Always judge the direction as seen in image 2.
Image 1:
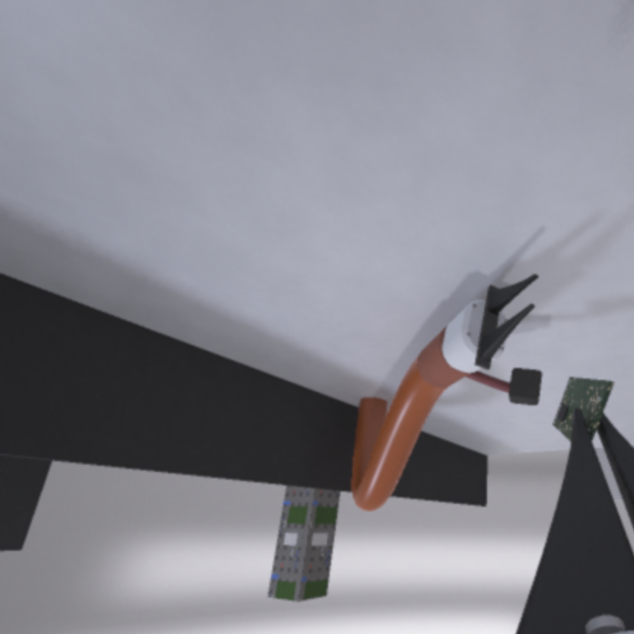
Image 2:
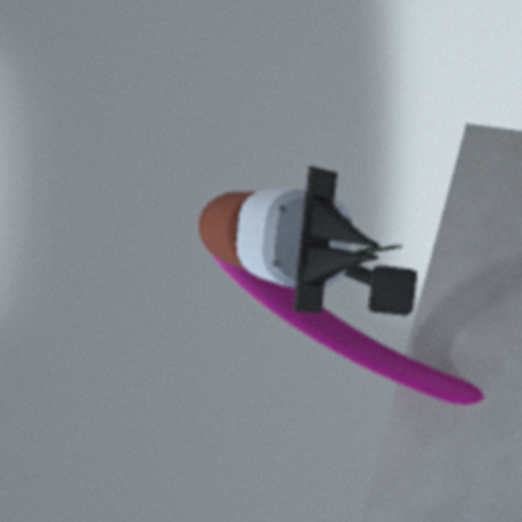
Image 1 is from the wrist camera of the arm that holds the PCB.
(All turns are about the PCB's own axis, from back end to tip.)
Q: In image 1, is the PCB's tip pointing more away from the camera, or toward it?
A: Away

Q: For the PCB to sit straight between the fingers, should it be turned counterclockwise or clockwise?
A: Clockwise

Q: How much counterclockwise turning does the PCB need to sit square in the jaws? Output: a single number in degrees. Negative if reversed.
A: -19
